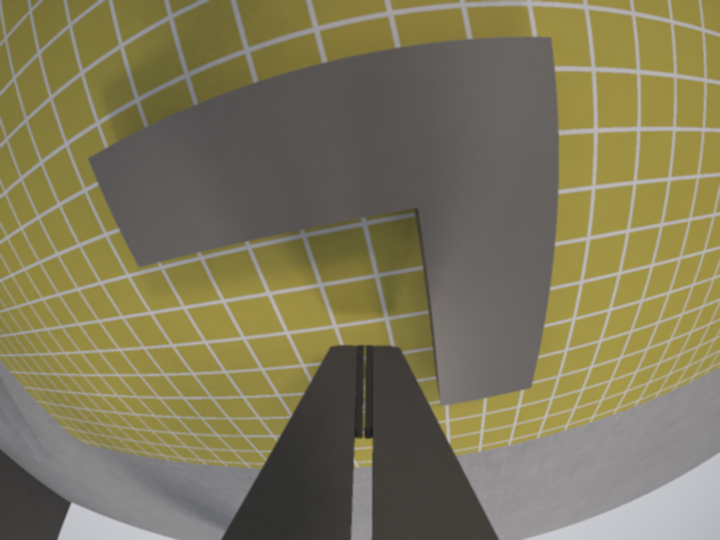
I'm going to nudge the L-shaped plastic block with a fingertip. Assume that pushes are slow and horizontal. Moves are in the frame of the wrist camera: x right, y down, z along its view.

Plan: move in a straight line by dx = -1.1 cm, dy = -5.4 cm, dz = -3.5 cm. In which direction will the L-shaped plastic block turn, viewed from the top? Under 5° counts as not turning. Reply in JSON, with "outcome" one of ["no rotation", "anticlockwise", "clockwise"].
{"outcome": "clockwise"}

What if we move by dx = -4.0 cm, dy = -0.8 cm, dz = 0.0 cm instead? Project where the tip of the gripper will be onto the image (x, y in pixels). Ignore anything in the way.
(214, 317)

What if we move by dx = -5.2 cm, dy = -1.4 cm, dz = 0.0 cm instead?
(175, 293)

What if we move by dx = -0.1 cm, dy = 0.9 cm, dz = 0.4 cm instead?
(359, 381)

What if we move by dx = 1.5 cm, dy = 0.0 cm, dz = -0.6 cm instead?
(426, 356)
